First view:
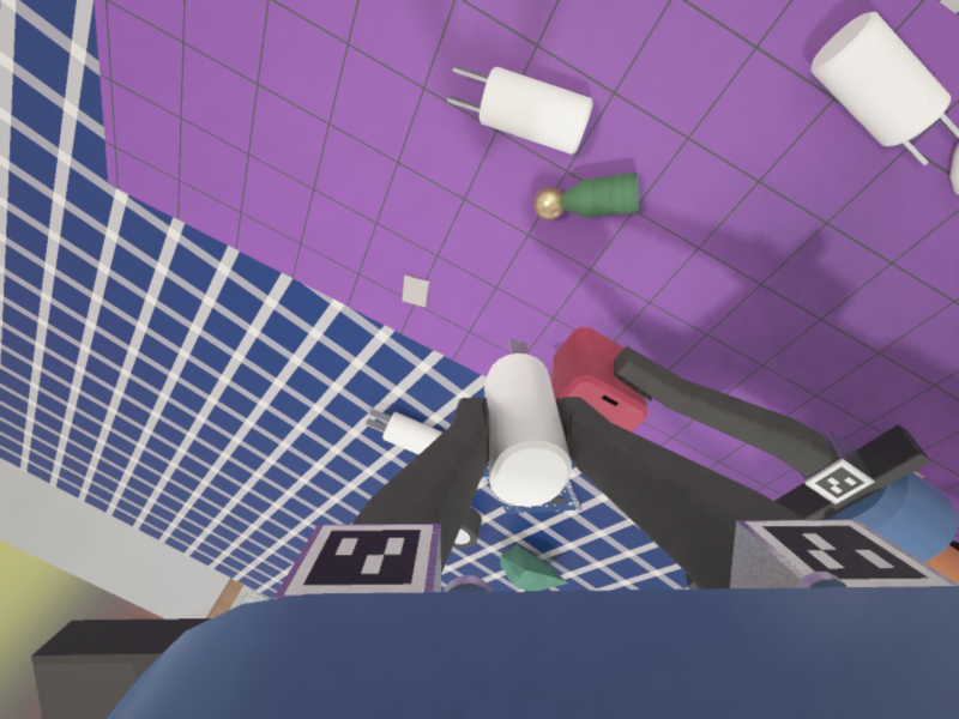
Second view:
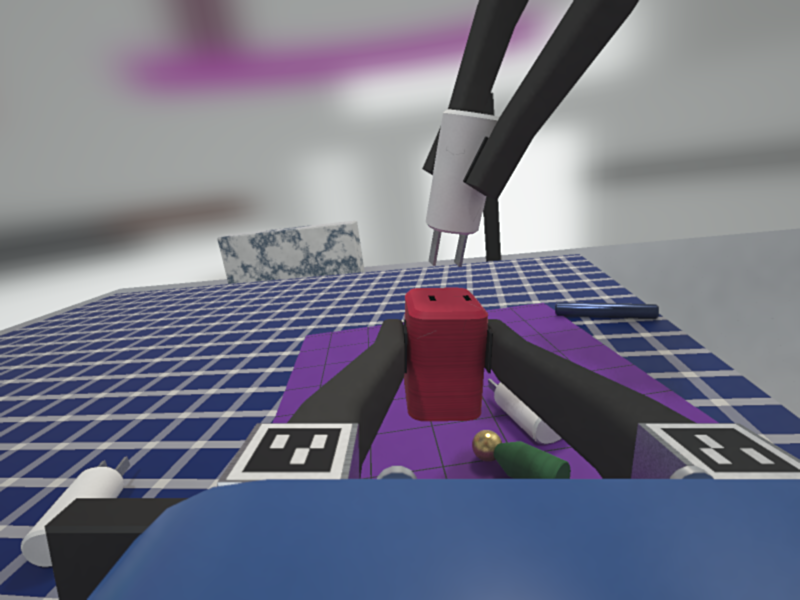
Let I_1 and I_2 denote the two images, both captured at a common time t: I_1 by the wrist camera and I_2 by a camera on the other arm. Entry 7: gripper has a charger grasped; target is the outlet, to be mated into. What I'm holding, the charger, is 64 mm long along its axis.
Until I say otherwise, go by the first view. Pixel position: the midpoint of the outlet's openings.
[600, 410]

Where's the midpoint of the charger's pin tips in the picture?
[512, 356]

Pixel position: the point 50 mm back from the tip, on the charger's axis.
[525, 444]

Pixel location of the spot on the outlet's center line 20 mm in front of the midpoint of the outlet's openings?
[602, 445]

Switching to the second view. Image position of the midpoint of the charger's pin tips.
[444, 264]

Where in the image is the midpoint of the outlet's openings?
[449, 298]

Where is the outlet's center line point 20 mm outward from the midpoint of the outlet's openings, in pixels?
[451, 242]

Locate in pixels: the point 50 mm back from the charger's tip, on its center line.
[466, 149]

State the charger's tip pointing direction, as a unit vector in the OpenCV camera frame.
[-0.13, 0.90, 0.41]

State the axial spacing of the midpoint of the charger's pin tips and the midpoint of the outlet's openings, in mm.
3.4 mm

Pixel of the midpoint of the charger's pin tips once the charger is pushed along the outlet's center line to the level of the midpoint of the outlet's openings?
[444, 271]

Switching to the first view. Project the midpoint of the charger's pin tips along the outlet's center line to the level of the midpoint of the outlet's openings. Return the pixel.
[513, 351]

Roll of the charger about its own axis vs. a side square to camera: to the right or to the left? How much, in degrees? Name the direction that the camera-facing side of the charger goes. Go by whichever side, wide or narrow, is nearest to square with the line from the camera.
Right, 26°

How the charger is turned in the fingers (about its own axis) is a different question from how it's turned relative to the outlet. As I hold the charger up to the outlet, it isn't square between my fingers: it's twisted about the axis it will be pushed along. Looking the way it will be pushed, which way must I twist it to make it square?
Counterclockwise

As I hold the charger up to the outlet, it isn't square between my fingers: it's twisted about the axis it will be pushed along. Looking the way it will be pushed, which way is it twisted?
Clockwise

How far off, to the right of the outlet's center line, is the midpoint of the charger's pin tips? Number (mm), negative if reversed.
-34.3

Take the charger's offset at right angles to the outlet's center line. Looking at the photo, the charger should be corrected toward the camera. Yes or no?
No

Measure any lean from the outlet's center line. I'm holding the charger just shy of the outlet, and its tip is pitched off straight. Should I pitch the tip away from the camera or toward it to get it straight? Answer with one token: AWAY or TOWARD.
TOWARD

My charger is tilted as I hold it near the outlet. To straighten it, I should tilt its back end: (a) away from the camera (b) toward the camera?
a

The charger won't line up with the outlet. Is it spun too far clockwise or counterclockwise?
It's spun 12° too far counterclockwise.

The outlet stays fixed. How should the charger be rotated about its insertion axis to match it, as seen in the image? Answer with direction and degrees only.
clockwise 12 degrees

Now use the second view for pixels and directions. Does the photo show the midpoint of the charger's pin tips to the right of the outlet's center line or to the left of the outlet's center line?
Left

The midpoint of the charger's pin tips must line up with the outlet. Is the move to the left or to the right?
Right
